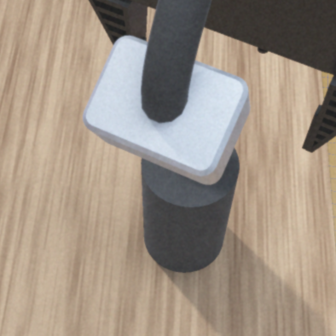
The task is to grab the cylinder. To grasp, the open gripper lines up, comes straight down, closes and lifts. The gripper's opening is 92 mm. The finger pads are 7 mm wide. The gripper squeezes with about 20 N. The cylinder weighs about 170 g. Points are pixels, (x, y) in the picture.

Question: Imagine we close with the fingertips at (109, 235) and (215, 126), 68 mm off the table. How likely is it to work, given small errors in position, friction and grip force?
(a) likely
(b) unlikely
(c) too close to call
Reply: c
